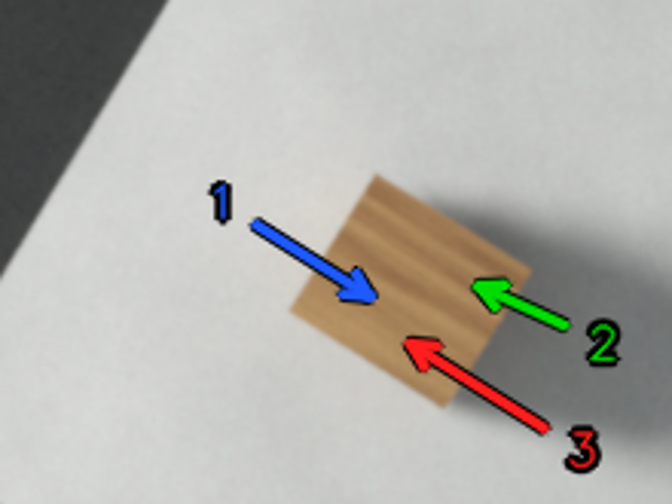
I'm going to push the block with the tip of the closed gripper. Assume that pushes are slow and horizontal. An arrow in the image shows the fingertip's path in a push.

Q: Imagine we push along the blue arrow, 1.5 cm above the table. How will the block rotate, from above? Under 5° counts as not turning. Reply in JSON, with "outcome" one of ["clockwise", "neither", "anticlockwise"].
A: {"outcome": "anticlockwise"}

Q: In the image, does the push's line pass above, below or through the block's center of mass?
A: Below it
